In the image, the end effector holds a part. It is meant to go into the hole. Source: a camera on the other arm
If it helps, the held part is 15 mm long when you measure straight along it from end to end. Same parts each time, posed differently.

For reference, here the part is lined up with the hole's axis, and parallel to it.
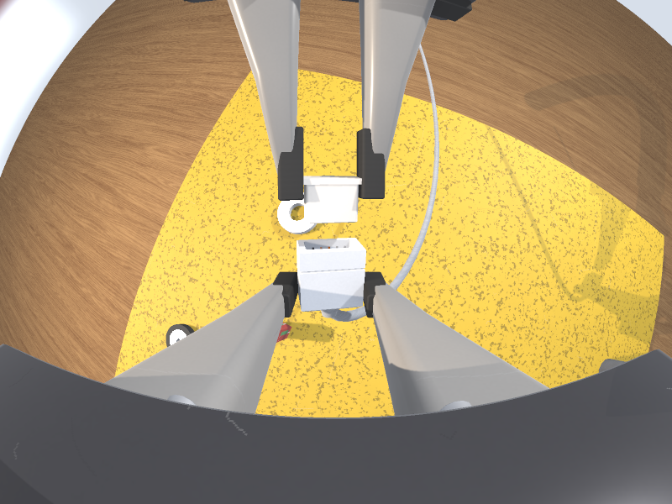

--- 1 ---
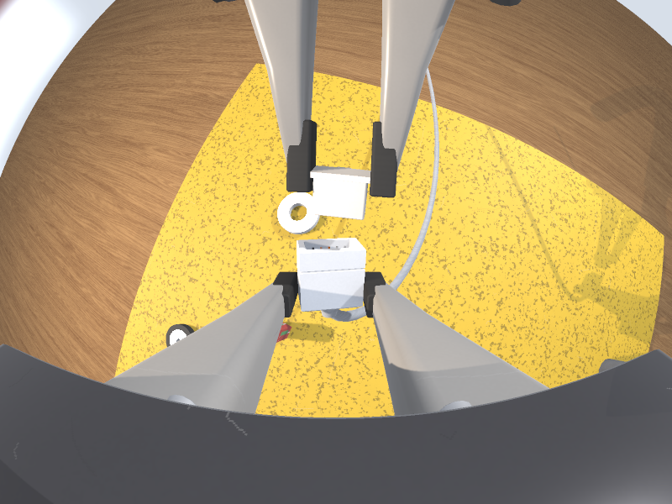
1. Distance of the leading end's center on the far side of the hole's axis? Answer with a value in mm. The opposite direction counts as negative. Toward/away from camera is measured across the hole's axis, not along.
0
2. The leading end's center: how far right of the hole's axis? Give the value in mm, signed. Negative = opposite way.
3
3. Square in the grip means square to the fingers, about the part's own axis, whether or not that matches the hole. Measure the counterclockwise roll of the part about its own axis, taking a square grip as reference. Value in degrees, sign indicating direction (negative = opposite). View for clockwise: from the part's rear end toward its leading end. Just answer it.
1
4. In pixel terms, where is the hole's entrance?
(329, 244)
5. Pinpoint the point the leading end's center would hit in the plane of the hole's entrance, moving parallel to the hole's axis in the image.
(338, 244)
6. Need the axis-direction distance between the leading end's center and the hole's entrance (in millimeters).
12 mm

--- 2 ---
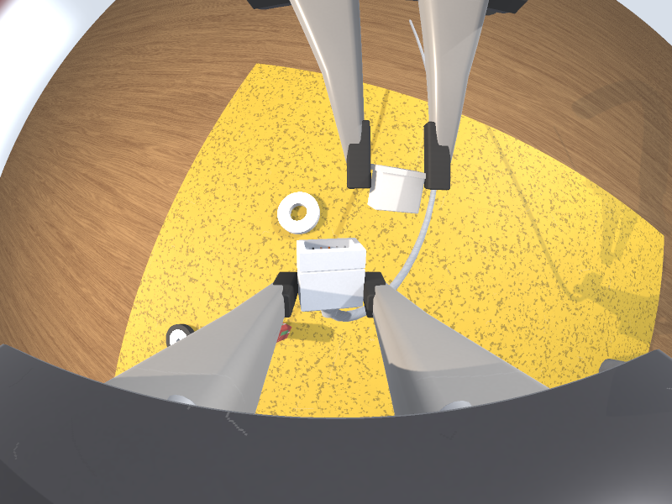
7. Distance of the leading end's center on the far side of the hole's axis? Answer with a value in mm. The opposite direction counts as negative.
6
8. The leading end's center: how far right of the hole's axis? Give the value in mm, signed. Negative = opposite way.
23
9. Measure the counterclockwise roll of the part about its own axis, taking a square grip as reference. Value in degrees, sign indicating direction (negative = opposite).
21
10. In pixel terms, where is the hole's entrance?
(329, 244)
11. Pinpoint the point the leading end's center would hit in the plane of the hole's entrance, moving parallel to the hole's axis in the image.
(390, 242)
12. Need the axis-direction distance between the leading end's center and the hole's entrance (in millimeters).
13 mm

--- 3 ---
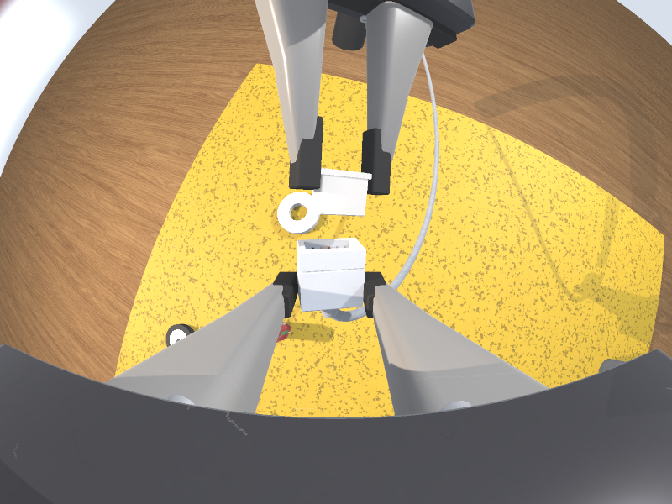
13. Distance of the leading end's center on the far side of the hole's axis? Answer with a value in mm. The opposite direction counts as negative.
1
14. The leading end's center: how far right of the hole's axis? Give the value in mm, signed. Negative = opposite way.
3
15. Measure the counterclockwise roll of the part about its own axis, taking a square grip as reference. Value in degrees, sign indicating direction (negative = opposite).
-3
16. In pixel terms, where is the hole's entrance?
(329, 244)
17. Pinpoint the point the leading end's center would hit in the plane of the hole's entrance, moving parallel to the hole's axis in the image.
(337, 243)
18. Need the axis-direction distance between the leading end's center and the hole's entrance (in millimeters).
11 mm

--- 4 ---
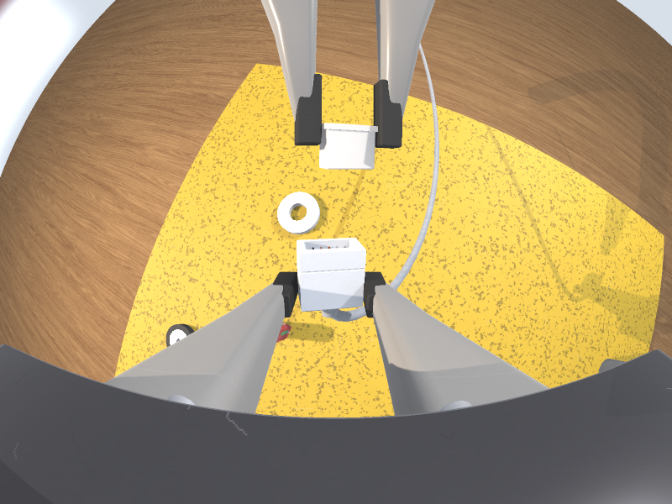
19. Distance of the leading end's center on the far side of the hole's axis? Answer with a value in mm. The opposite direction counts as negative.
3
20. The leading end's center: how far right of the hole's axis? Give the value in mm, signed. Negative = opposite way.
5
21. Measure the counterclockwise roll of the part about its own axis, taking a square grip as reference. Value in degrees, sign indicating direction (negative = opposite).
10
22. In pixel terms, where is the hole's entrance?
(329, 244)
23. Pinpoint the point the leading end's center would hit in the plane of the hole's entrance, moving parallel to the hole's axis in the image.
(344, 241)
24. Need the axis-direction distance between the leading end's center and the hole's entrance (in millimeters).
27 mm

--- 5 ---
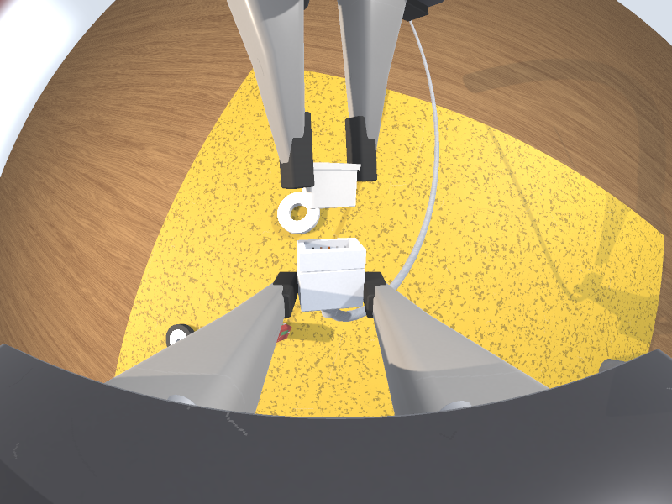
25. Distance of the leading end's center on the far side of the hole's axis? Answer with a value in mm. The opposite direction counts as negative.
2
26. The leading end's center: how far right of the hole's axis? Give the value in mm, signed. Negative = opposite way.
-1
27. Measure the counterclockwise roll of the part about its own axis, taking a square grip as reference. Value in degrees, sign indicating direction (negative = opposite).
-10
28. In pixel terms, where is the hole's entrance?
(329, 244)
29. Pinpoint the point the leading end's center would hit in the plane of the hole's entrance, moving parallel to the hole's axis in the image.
(328, 242)
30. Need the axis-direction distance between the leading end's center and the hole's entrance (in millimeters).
14 mm

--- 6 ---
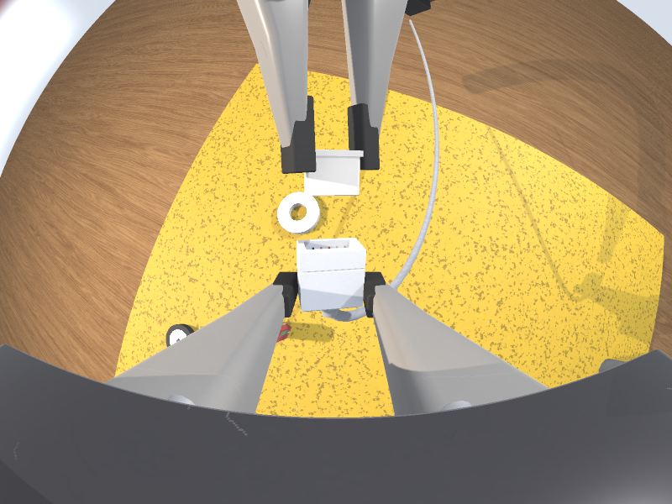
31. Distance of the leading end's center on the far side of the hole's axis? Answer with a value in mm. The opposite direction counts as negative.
0
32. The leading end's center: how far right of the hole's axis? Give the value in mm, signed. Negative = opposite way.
0
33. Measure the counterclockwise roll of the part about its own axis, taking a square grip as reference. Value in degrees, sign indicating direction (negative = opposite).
-26
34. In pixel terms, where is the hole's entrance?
(329, 244)
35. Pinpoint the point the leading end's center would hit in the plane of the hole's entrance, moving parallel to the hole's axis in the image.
(330, 244)
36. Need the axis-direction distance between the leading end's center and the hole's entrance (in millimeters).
18 mm

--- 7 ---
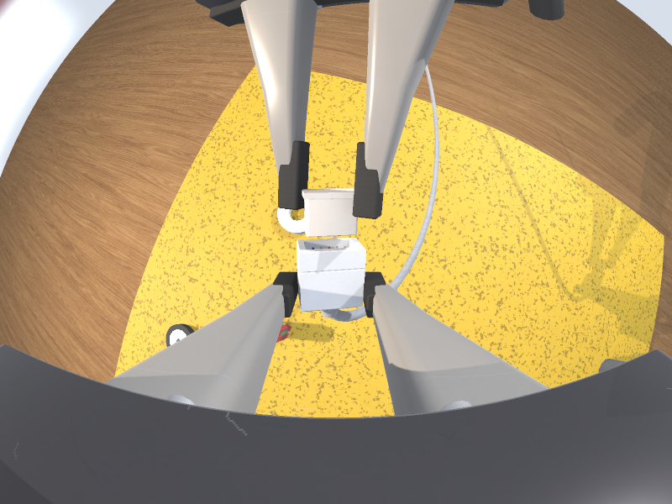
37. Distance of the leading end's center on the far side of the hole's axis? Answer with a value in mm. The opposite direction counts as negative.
0
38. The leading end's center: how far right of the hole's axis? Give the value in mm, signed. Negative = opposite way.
0
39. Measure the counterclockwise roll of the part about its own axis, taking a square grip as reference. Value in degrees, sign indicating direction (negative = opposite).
31
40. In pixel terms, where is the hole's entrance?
(329, 244)
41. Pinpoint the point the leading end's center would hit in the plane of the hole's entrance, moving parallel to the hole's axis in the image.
(330, 244)
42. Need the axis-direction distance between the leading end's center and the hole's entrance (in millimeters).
4 mm
